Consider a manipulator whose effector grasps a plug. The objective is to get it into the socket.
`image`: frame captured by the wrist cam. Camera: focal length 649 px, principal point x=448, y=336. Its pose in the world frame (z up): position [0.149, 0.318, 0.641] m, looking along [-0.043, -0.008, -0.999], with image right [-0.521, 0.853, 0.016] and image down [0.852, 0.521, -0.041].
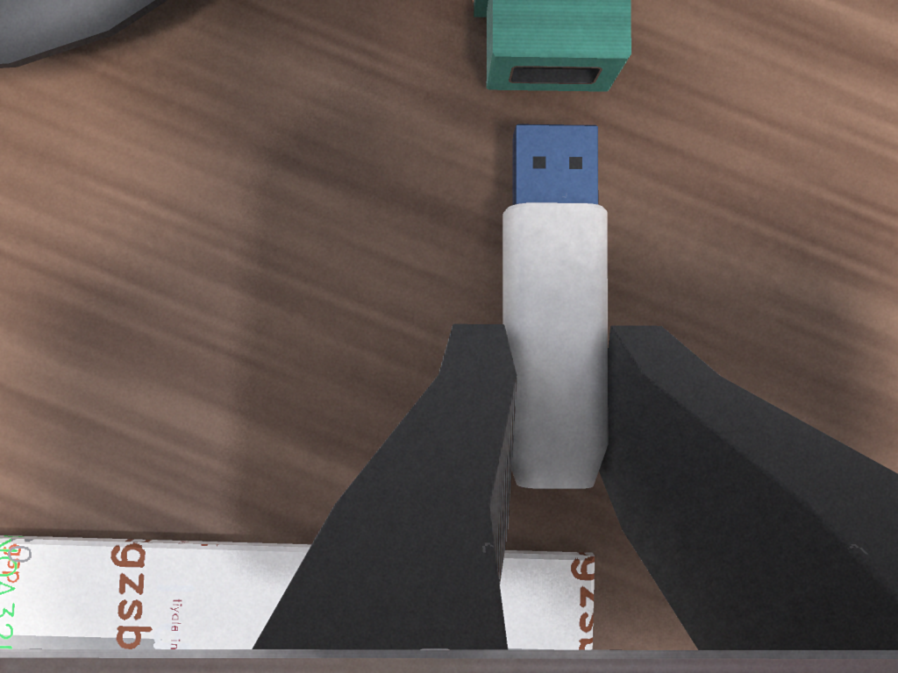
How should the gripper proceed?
It's lined up and straight, so slide it straight in.
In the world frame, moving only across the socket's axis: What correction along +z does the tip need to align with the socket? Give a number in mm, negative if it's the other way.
-0.1
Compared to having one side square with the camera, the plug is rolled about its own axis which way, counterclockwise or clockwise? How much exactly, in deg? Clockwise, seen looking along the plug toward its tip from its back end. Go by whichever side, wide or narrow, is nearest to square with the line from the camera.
clockwise, 10.1°
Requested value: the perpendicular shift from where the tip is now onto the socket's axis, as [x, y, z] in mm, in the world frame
[0.0, 0.0, -0.1]
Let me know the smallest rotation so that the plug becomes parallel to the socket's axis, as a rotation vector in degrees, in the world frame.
[0, 0, 0]
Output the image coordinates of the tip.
x=554, y=129
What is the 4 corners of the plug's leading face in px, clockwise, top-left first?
x=516, y=123, x=598, y=124, x=591, y=135, x=512, y=134
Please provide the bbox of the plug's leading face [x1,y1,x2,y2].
[512, 123, 598, 135]
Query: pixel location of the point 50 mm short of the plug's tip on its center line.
x=554, y=468
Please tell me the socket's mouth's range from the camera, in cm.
10.6 cm
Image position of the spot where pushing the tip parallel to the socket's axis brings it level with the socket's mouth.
x=554, y=74
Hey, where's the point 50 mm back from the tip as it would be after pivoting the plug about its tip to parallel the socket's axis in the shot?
x=554, y=468
